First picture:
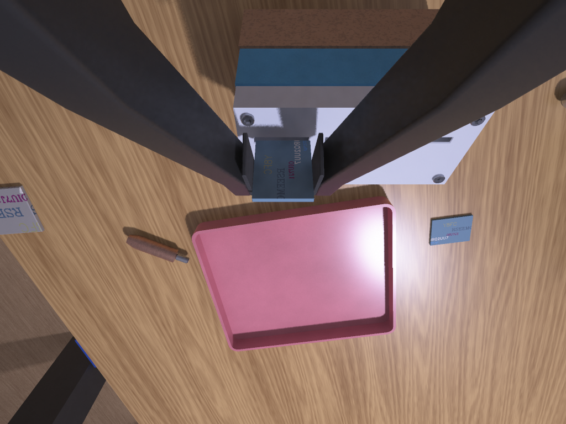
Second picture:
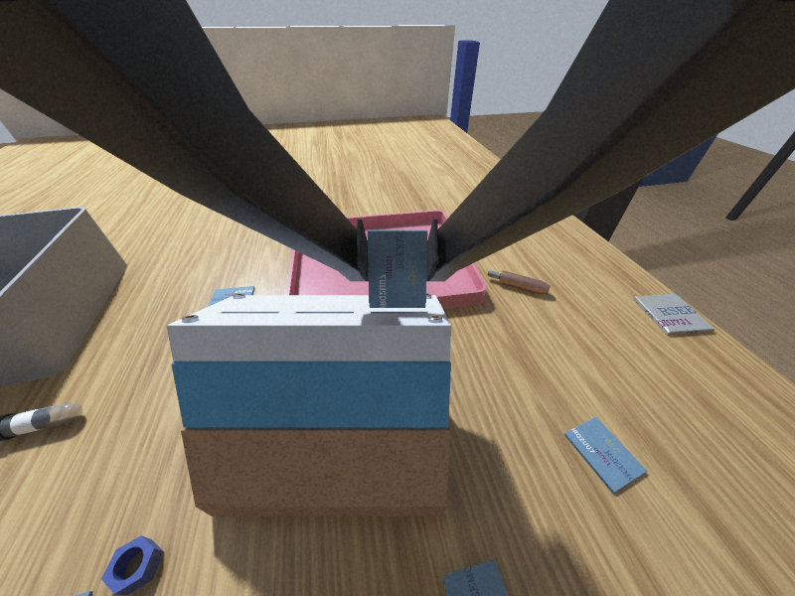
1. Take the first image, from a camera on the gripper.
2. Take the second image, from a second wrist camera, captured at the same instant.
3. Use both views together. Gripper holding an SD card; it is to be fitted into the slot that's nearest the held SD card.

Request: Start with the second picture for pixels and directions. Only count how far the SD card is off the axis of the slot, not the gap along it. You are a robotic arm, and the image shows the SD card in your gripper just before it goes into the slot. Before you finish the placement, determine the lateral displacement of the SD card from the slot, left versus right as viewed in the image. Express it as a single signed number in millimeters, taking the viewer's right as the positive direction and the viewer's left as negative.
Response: -1 mm
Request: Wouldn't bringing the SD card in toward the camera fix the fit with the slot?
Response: No
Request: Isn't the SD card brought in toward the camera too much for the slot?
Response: Yes
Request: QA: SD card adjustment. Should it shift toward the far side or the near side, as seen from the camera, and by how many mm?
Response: Far side, 1 mm
